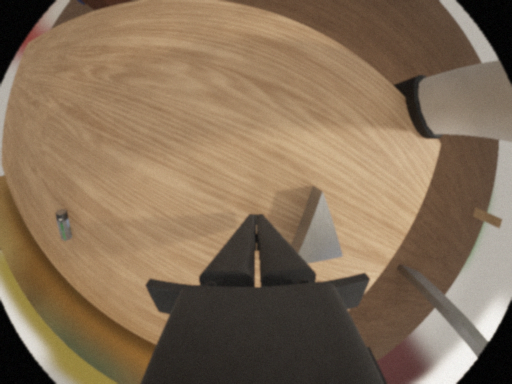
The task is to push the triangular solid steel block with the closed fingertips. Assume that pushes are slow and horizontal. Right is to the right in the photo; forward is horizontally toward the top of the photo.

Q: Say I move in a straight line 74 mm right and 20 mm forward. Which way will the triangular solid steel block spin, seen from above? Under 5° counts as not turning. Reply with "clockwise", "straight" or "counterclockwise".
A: clockwise

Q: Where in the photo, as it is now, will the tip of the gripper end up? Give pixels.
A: [336, 200]

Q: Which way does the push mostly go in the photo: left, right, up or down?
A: right

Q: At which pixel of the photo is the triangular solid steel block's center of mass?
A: [316, 234]

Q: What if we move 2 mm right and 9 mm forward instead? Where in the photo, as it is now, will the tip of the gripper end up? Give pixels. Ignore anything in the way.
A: [257, 213]
